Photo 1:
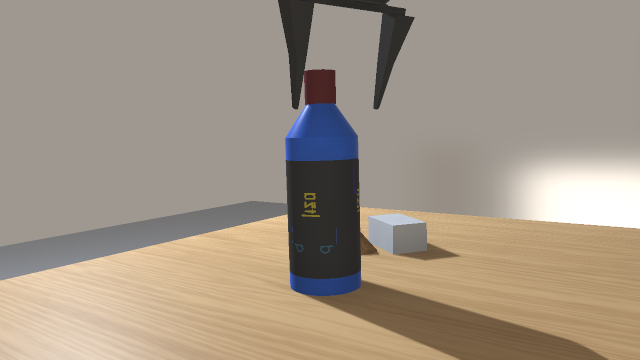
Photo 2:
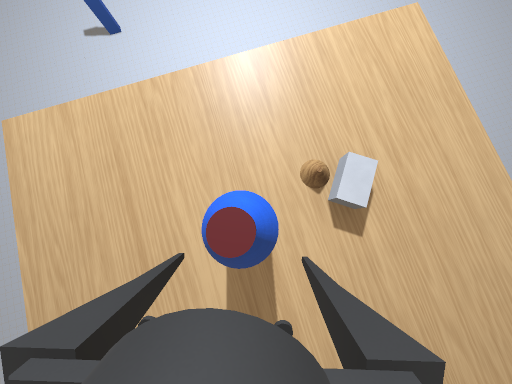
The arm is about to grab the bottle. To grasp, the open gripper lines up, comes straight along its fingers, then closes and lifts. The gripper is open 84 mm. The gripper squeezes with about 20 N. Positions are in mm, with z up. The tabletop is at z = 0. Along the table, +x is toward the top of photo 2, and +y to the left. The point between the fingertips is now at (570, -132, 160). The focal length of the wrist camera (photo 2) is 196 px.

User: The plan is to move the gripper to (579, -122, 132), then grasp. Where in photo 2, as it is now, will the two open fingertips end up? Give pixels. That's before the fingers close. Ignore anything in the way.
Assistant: (186, 239) and (283, 241)

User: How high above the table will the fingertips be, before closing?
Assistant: 132 mm

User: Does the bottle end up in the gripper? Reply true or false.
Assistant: true

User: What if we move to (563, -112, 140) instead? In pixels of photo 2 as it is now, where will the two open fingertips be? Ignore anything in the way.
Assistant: (168, 259) and (272, 262)

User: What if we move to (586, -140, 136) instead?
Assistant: (205, 230) and (304, 233)
